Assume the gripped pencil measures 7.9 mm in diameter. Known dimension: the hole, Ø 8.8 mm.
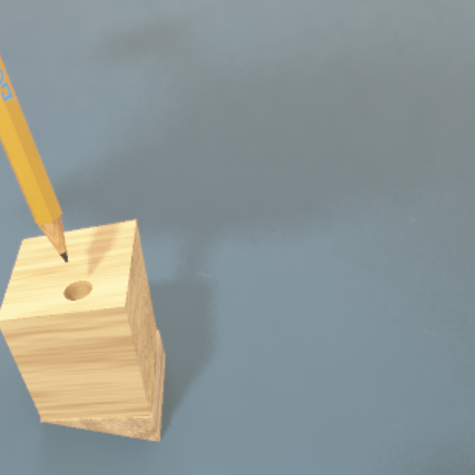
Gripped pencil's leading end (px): (67,262)
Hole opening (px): (77,290)
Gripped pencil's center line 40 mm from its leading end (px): (7,116)
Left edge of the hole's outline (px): (63,295)
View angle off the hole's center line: 53°
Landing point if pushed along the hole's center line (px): (76,293)
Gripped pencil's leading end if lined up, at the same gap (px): (68,259)

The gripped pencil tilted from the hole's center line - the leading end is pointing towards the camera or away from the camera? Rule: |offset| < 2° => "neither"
Towards

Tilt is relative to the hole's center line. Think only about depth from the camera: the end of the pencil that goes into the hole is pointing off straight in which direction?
Toward the camera

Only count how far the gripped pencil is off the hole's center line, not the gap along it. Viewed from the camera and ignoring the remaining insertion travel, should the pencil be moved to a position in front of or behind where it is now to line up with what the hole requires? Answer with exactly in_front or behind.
behind

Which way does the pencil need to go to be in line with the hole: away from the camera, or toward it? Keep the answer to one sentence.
It needs to go away from the camera.

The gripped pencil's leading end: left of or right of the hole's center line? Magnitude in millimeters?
Left, 1 mm
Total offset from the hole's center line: 1 mm
